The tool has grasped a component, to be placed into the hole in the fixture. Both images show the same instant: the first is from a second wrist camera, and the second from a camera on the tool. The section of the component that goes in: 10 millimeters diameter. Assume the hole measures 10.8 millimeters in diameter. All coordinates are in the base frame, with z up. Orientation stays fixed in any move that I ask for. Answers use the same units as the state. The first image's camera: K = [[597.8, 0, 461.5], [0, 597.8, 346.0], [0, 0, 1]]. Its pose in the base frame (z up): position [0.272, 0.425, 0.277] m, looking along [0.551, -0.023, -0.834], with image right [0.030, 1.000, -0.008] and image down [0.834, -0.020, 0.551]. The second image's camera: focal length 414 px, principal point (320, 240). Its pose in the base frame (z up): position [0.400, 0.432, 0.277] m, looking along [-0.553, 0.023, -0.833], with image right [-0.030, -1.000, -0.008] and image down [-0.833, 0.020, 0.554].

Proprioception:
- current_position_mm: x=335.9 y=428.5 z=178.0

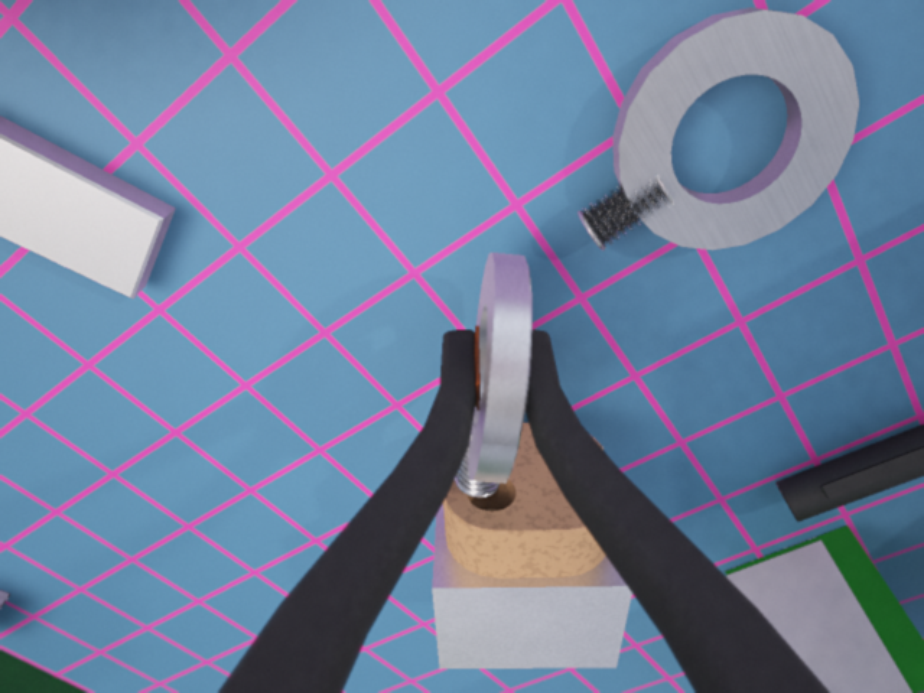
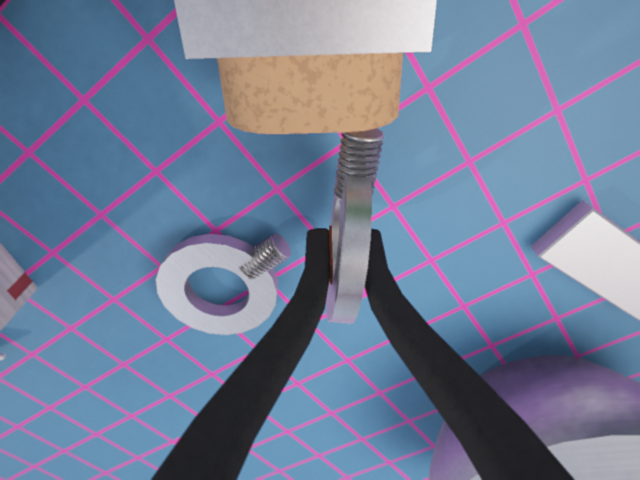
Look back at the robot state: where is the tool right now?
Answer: x=335.9 y=428.5 z=178.0
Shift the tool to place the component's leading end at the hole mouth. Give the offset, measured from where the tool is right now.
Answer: x=3.5 y=3.1 z=0.1
